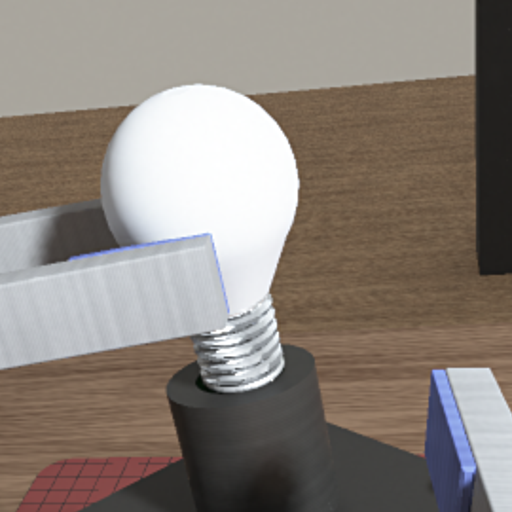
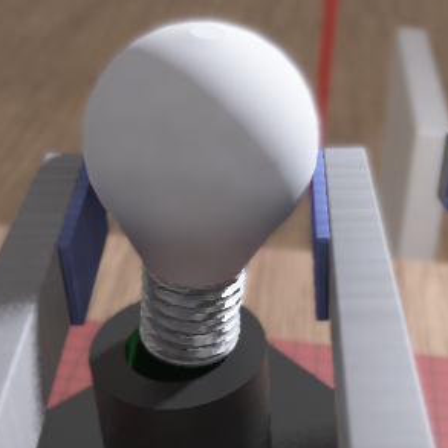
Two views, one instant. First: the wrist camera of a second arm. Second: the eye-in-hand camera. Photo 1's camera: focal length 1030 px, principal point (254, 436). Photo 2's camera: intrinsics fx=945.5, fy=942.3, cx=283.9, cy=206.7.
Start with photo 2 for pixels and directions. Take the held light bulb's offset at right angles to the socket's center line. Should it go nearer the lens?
Yes

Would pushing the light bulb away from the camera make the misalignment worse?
Yes

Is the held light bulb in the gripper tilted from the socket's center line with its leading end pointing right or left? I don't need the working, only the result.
Left

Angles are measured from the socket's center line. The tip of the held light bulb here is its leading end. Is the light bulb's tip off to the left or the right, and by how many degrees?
The left, 7°

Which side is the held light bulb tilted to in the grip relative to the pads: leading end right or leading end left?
Left

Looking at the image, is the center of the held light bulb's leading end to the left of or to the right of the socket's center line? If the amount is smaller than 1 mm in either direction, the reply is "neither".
Right
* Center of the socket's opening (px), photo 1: (239, 373)
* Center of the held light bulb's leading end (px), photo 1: (243, 371)
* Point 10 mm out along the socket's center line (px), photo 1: (227, 316)
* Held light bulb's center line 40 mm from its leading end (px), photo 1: (185, 127)
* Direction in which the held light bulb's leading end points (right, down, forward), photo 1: [0.20, 0.82, 0.54]
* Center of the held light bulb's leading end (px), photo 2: (189, 335)
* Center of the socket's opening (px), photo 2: (178, 345)
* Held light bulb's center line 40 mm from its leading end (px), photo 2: (205, 73)
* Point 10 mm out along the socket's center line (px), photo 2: (171, 288)
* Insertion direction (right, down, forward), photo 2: [0.02, 0.84, 0.54]
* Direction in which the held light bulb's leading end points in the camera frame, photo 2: [-0.10, 0.84, 0.53]
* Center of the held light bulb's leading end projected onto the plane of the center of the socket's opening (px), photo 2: (189, 340)
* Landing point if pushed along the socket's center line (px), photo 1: (244, 377)
